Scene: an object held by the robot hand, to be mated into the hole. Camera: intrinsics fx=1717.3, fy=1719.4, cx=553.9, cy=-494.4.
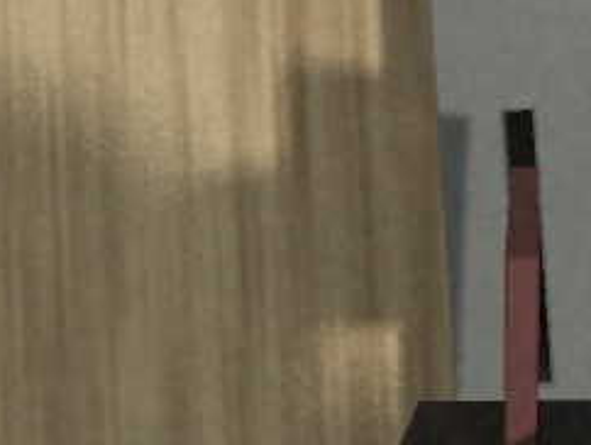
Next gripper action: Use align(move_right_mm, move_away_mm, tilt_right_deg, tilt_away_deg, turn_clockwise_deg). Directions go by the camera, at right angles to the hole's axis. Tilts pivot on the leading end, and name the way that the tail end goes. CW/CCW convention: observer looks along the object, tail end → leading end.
align(0.2, 1.5, 0, 7, -4)
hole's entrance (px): [527, 247]
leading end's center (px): [525, 324]
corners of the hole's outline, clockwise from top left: [502, 113], [532, 110], [552, 384], [522, 386]
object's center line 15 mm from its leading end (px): [523, 380]
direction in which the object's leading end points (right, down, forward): [-0.01, 0.20, 0.98]
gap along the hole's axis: 21.4 mm
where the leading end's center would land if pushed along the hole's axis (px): [525, 231]
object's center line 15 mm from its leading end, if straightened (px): [524, 409]
